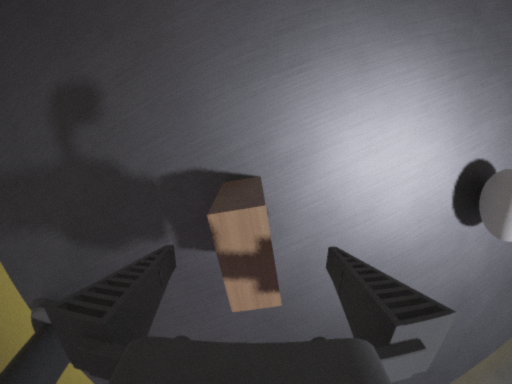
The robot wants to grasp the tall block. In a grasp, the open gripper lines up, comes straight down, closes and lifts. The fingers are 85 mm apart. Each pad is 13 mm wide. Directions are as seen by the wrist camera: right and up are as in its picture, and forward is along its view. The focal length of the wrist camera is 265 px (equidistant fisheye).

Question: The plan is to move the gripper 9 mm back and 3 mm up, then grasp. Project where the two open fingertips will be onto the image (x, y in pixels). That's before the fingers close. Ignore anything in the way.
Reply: (170, 253) and (331, 254)

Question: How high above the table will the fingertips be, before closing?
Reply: 64 mm

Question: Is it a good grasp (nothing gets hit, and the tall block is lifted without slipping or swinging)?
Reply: Yes
